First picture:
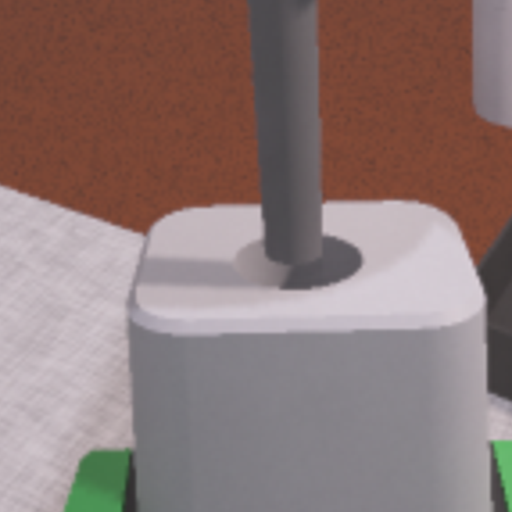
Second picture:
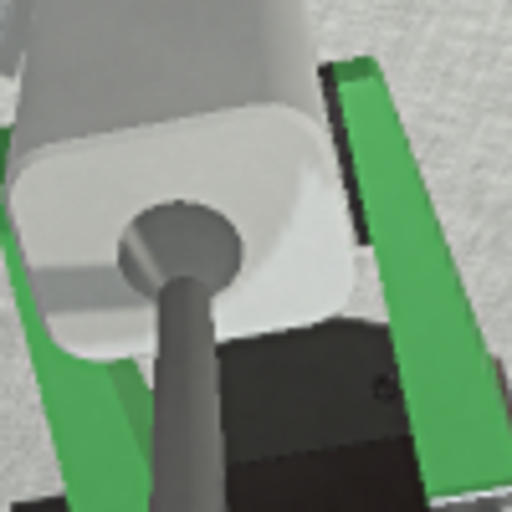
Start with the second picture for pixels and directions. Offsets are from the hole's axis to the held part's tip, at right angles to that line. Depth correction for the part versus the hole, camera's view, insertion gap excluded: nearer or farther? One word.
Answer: nearer
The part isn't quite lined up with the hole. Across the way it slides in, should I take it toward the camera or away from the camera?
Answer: toward
